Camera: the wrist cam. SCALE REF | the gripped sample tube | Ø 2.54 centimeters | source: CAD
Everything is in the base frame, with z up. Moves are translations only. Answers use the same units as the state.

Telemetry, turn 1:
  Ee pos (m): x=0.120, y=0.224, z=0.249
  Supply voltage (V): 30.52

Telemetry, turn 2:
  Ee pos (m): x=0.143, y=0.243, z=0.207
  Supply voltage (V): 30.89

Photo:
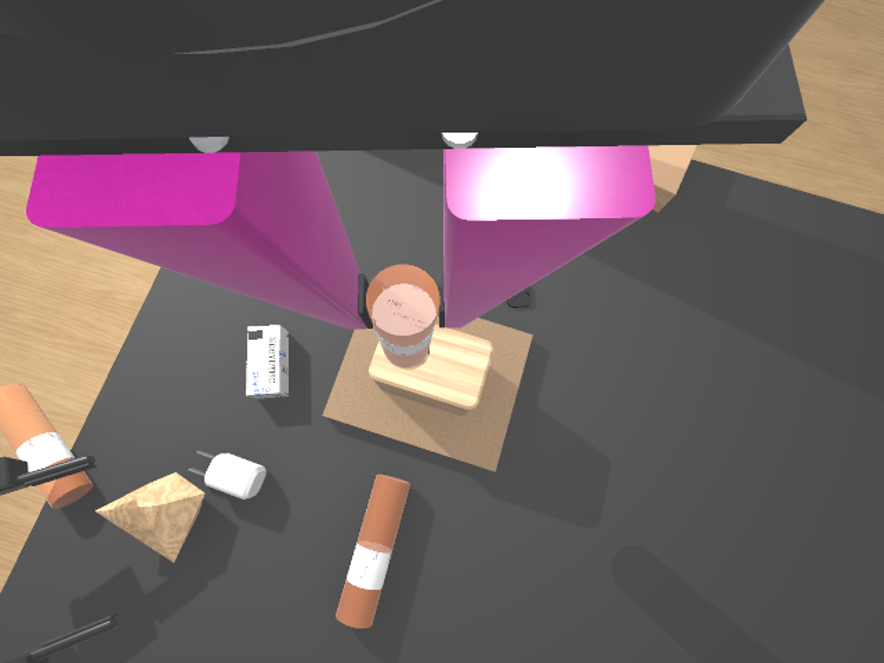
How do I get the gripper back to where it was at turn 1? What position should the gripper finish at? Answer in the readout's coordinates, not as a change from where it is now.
x=0.120, y=0.224, z=0.249
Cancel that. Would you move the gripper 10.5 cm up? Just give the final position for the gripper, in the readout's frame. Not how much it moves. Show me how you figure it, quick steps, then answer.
Now at x=0.143, y=0.243, z=0.207
Move by x=0.000, y=0.000, z=0.105
x: 0.143 + 0.000 = 0.143
y: 0.243 + 0.000 = 0.243
z: 0.207 + 0.105 = 0.312
Answer: x=0.143, y=0.243, z=0.312
